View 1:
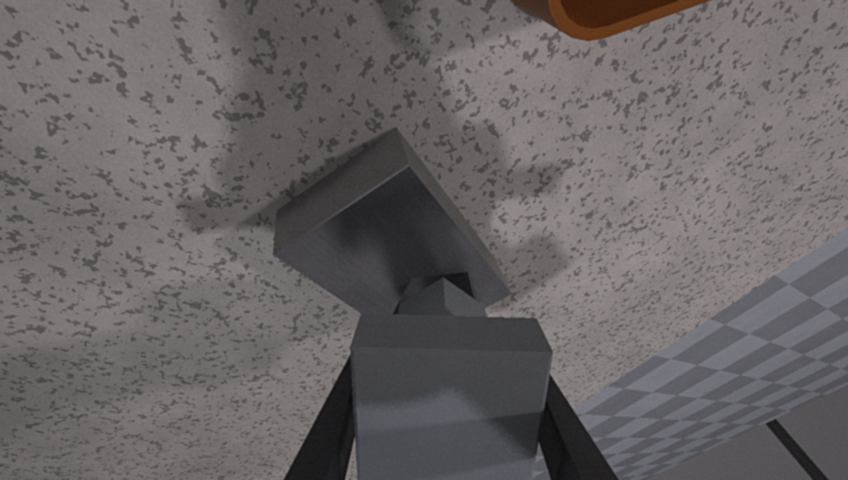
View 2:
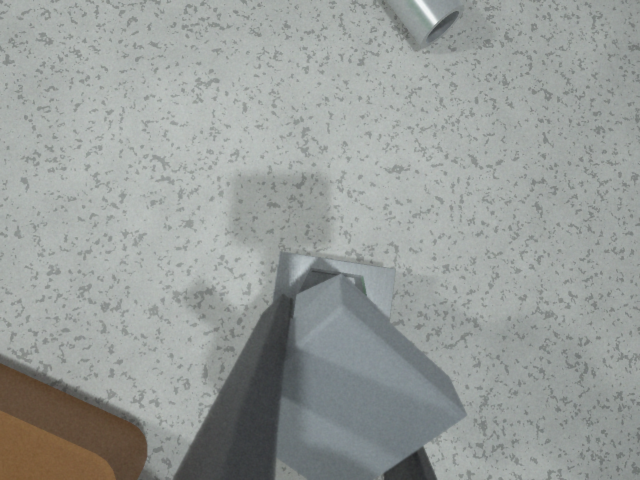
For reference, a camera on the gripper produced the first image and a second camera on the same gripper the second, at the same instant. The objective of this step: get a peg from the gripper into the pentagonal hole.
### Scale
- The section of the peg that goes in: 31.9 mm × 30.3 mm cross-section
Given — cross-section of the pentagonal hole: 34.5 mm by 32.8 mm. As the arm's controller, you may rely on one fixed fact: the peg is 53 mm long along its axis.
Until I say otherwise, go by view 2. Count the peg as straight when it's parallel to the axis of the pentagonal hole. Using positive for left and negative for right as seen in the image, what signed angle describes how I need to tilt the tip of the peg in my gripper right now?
5°

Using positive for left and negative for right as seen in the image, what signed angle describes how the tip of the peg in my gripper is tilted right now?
-5°

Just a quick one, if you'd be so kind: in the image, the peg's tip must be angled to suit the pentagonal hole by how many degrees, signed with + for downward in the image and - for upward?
+26°
